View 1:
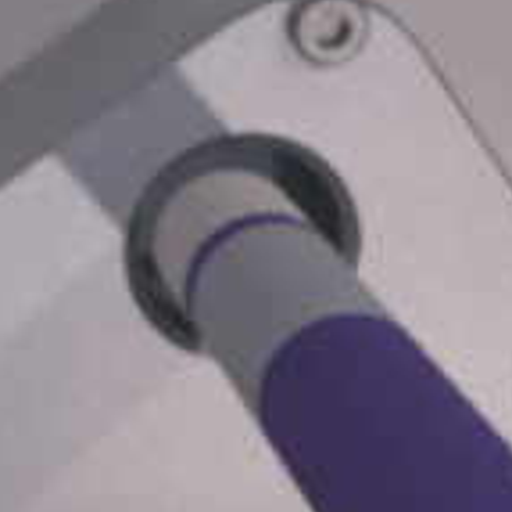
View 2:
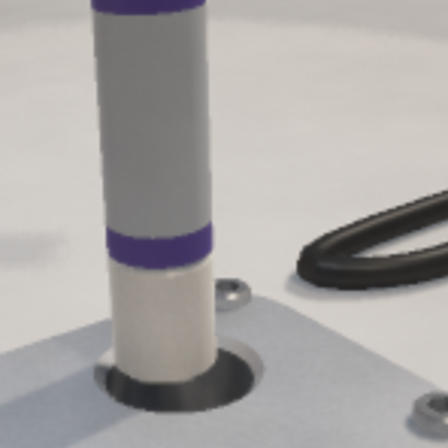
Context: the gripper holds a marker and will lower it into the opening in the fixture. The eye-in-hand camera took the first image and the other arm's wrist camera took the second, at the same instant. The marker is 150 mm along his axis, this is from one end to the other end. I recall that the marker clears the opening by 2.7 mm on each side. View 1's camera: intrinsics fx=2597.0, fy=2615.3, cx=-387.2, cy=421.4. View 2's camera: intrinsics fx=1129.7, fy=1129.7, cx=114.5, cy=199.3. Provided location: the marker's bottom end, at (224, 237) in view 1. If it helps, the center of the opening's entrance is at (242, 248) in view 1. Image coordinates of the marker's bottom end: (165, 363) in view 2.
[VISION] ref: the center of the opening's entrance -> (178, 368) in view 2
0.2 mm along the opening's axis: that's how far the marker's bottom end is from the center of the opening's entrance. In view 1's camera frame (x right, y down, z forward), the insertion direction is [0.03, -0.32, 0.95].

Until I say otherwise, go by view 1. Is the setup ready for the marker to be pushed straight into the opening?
Yes. It's lined up and straight, so push it straight in.
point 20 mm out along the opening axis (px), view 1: (293, 314)
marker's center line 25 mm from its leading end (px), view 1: (288, 322)
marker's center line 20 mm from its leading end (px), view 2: (158, 206)
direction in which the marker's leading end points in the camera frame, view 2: [0.06, 0.93, 0.35]
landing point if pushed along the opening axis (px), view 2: (165, 364)
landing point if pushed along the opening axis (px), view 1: (223, 237)
